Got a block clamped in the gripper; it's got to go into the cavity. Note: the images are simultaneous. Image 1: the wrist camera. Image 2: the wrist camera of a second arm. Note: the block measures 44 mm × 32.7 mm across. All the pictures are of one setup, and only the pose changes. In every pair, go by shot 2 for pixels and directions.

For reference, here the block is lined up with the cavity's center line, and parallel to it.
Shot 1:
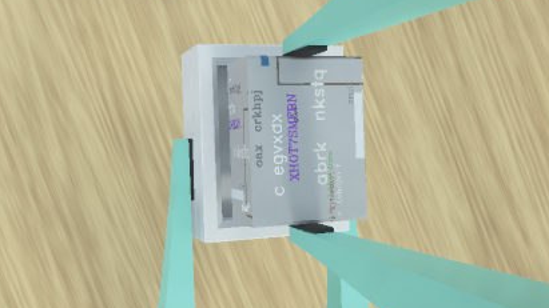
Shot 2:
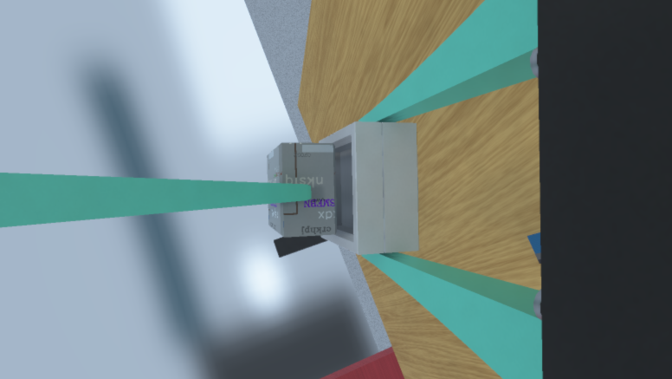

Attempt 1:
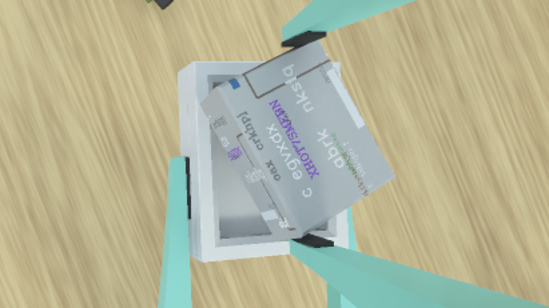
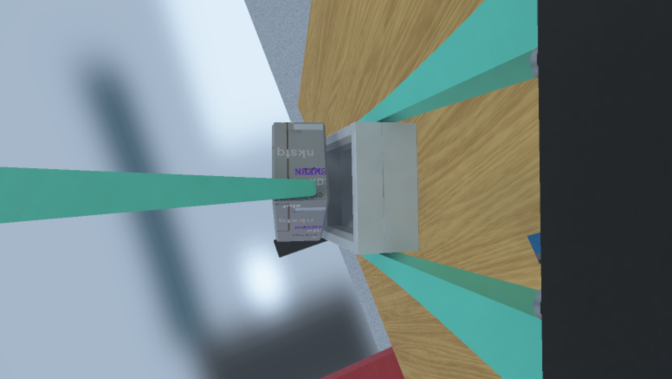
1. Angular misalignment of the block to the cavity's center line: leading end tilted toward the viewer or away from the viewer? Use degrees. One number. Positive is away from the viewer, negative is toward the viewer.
-8
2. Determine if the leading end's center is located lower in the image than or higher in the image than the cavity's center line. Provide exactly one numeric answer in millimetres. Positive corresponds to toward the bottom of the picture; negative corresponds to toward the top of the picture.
-1.3

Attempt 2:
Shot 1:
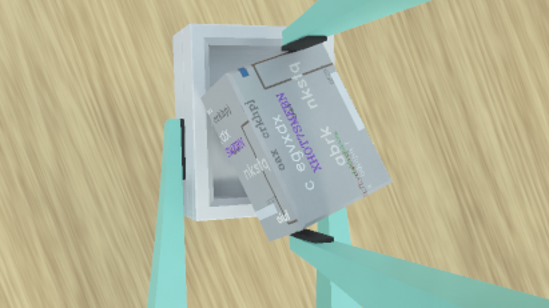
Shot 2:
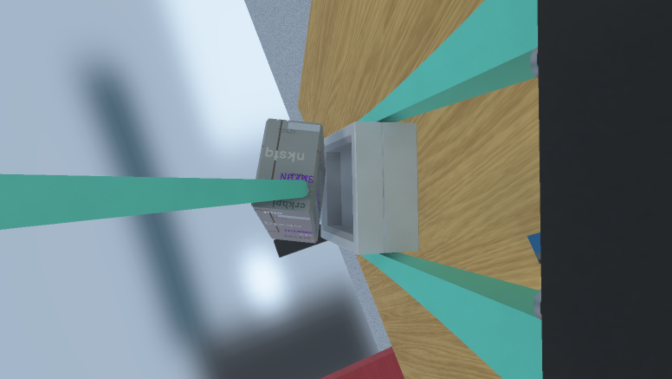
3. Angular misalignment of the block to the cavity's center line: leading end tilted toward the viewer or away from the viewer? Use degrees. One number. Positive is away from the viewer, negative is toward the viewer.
-17
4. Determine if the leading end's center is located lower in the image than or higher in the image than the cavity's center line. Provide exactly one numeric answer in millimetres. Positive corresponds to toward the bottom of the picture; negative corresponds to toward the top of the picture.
0.0
